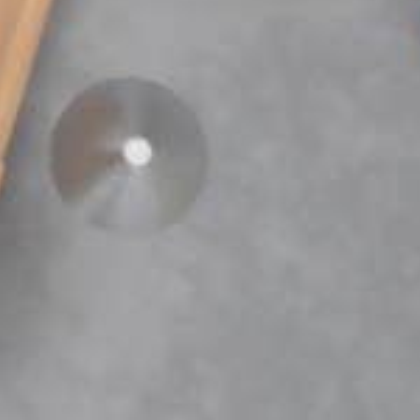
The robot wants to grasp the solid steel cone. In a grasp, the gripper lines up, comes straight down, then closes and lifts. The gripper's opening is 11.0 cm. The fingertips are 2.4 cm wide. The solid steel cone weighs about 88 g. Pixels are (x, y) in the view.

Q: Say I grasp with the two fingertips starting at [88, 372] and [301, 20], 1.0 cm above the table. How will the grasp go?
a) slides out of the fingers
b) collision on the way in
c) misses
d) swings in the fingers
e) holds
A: a
